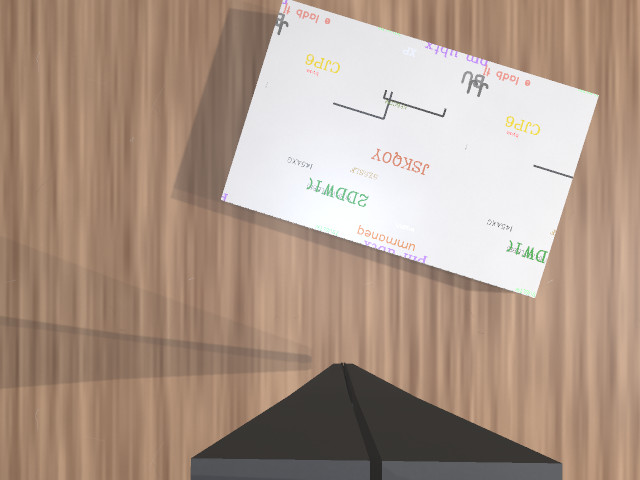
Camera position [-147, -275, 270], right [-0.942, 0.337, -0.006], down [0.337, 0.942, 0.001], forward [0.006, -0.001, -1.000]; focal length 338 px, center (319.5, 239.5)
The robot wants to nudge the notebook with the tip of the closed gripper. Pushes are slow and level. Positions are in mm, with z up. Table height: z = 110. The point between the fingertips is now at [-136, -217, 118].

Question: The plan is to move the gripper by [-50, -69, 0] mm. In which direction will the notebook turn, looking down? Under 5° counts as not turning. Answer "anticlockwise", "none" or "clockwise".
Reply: none

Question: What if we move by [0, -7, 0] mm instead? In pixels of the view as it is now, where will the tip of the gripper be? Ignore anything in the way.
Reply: [338, 356]

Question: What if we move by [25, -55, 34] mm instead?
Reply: [228, 284]
